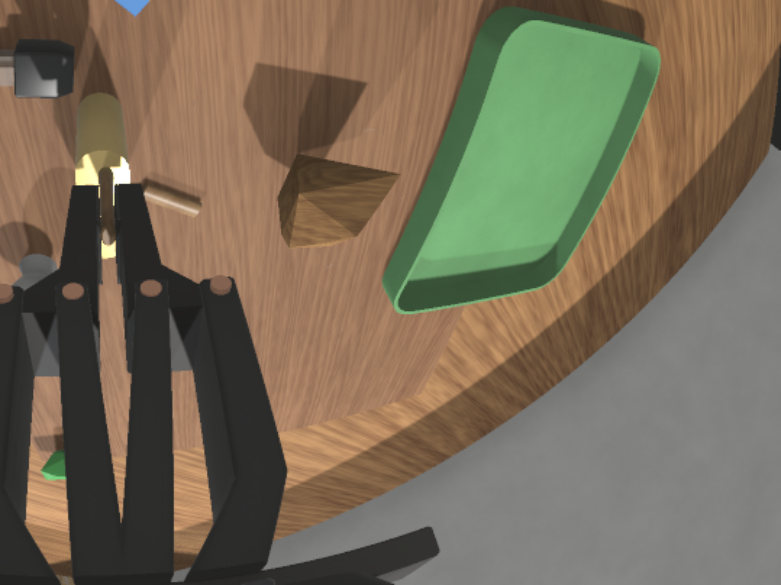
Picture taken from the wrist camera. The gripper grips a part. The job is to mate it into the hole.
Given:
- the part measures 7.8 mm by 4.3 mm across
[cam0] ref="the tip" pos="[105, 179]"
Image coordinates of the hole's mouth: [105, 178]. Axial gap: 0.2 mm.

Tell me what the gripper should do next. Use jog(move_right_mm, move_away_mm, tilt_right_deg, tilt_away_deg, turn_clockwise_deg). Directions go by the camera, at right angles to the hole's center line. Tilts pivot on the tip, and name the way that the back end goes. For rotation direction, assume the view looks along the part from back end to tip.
jog(0.0, -0.4, 0, 0, 0)
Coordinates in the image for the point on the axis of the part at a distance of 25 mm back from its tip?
[108, 230]
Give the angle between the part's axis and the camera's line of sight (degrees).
36°
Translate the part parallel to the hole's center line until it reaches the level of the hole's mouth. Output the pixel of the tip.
[105, 179]
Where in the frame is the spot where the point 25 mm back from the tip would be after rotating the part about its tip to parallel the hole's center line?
[108, 230]
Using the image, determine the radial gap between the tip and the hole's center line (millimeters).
0.4 mm
